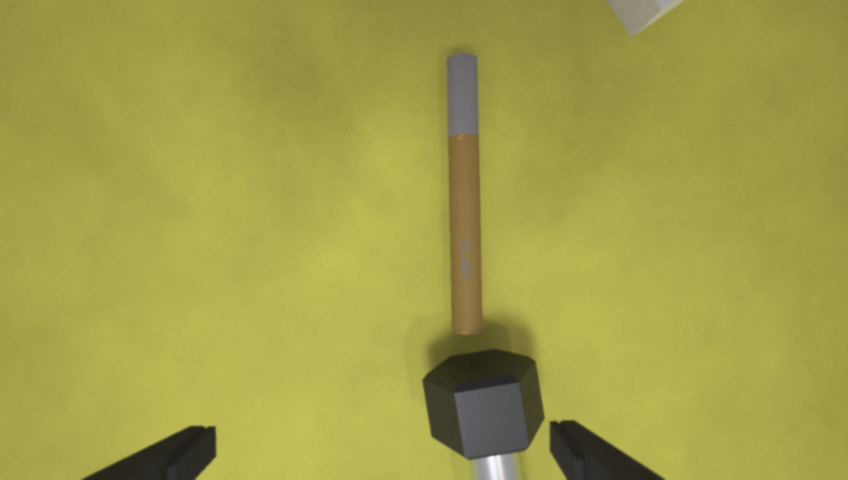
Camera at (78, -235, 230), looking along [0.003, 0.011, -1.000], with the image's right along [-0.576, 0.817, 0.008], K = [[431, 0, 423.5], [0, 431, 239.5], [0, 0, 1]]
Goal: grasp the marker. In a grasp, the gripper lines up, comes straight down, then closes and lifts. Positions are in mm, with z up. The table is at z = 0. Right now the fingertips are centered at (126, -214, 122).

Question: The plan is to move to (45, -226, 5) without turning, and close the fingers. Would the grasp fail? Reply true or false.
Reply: false
